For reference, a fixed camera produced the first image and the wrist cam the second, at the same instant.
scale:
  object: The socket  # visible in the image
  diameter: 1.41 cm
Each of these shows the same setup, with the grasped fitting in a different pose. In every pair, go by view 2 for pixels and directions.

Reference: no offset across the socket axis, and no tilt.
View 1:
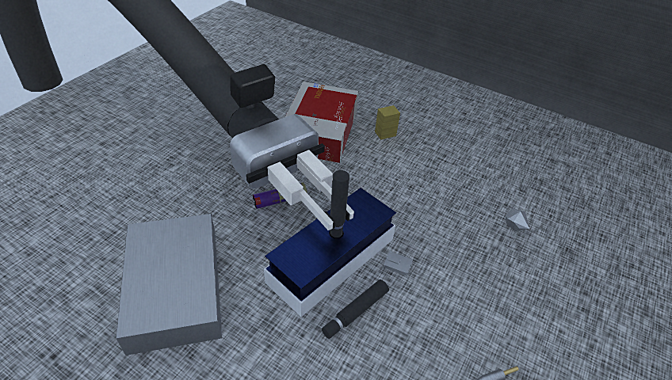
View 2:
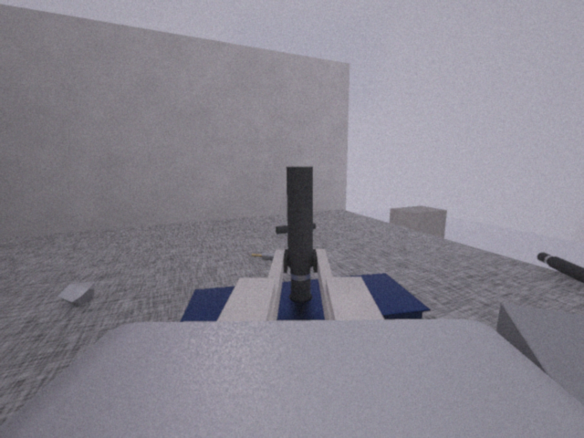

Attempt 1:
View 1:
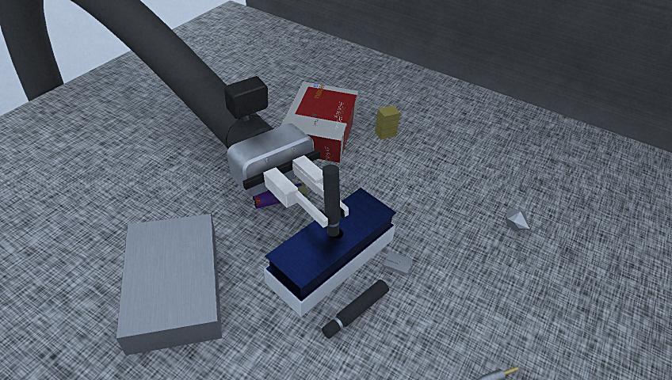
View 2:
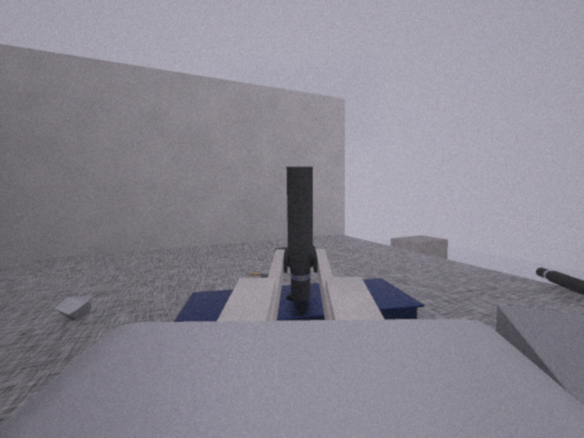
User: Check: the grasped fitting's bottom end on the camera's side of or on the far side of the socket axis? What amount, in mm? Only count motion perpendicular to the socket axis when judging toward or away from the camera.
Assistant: Camera's side, 2.1 mm
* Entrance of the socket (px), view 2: (296, 296)
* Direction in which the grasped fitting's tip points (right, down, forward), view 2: [0.01, 0.98, 0.19]

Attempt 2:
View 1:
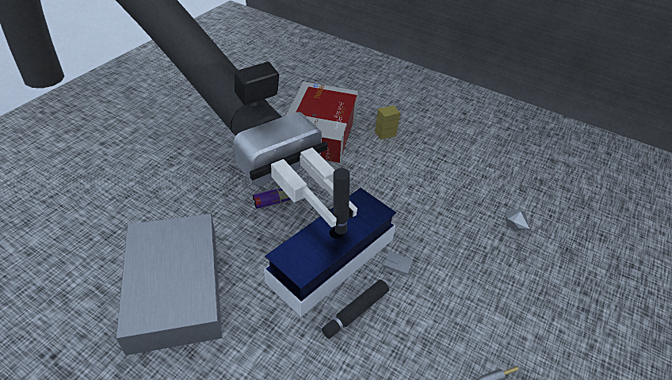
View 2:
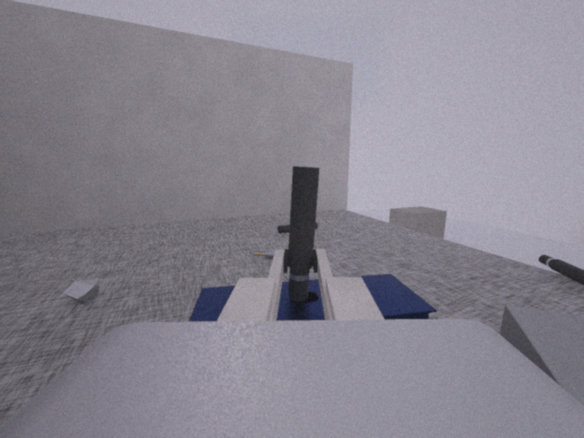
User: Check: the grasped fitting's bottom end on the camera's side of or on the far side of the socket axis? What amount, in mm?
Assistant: Camera's side, 0.7 mm
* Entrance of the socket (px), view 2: (307, 296)
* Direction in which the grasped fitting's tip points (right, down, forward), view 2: [-0.06, 0.98, 0.21]

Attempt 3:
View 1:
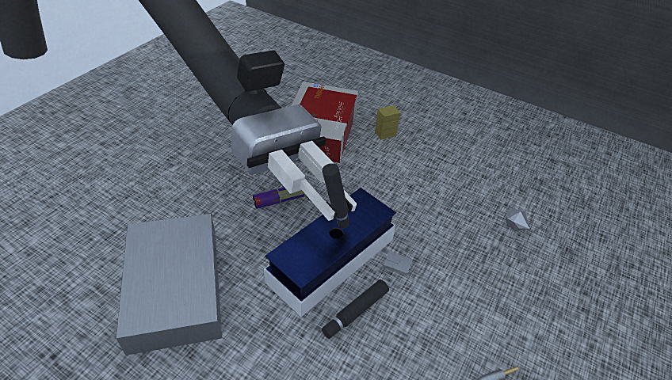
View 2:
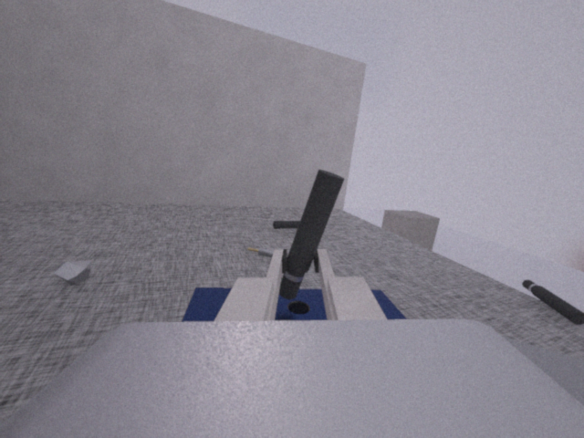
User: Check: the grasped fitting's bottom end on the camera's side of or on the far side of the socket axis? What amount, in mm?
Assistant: Camera's side, 0.7 mm
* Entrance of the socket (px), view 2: (298, 307)
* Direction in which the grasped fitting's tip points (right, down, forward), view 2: [-0.32, 0.90, 0.29]

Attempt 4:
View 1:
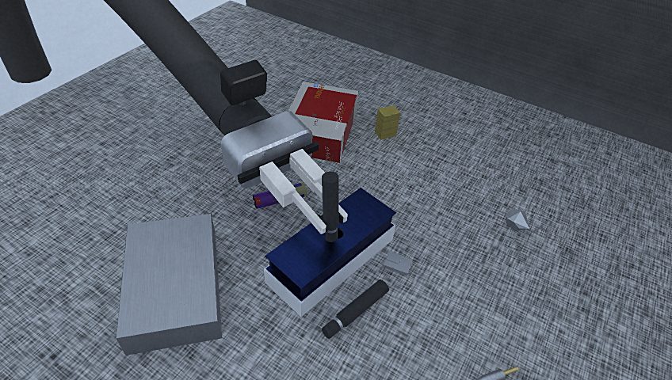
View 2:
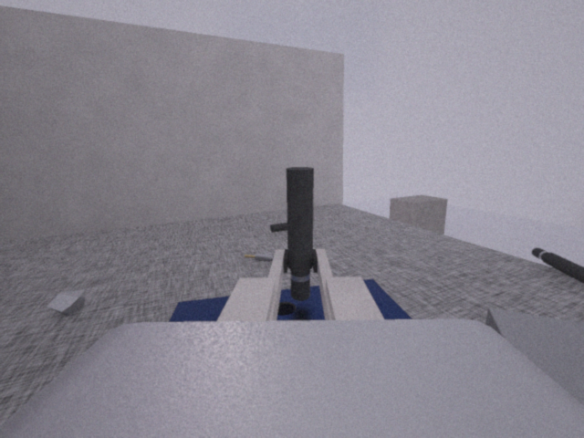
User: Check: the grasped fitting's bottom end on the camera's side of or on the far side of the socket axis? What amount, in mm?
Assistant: Far side, 4.9 mm
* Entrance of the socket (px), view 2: (284, 308)
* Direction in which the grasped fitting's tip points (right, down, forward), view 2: [0.00, 0.96, 0.29]

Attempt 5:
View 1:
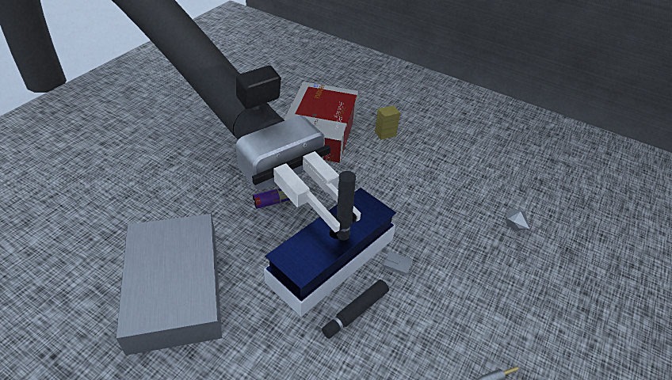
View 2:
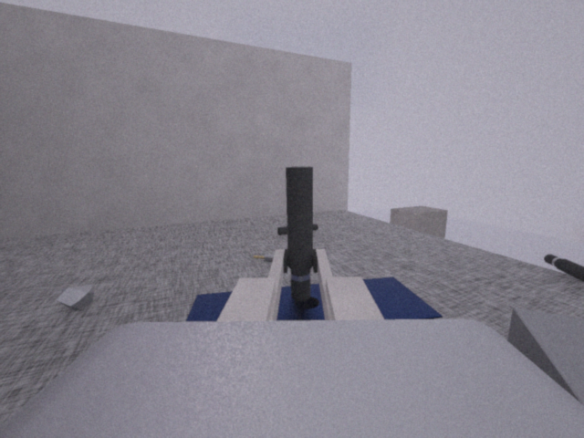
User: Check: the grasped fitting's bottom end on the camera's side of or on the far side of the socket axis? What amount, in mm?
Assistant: Far side, 7.1 mm
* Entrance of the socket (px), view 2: (307, 302)
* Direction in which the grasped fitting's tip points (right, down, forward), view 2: [0.01, 0.97, 0.23]
